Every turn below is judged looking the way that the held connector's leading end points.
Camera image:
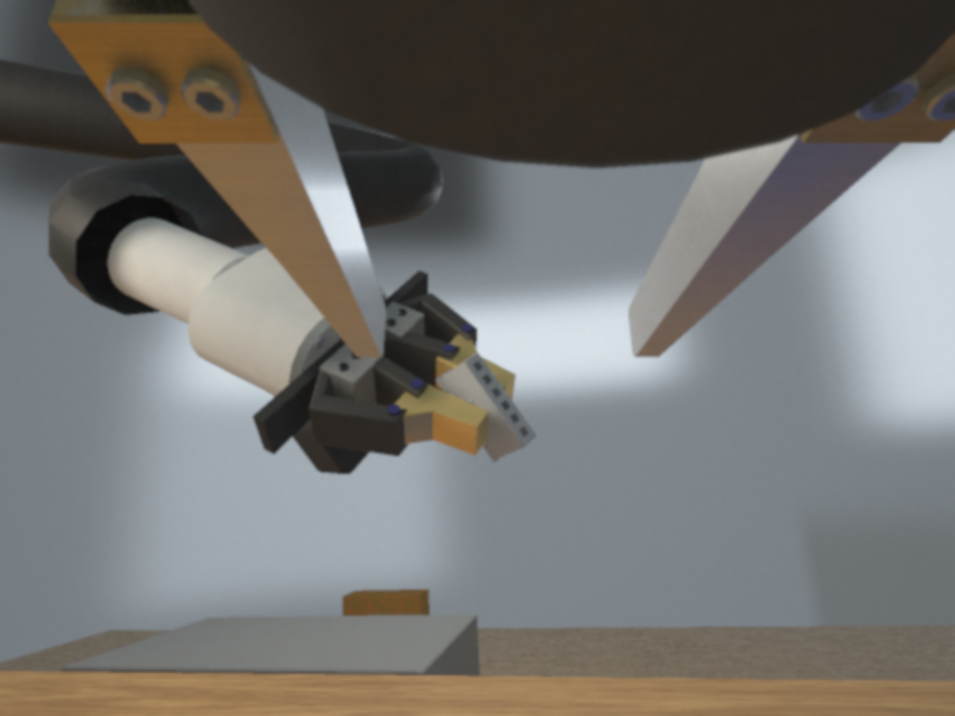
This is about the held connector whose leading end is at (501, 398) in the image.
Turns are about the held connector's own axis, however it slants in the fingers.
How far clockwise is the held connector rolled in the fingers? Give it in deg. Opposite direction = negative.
-12
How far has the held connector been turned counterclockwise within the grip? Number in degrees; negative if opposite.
12
